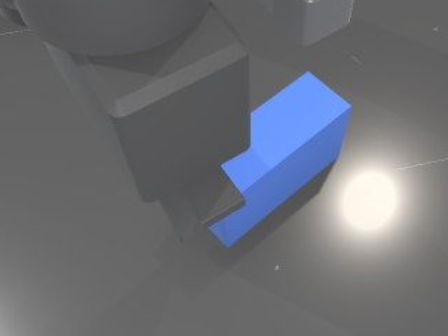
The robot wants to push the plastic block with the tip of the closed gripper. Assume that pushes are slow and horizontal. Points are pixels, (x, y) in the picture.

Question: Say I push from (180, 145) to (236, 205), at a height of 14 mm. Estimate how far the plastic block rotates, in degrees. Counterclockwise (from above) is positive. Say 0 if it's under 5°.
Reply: 34
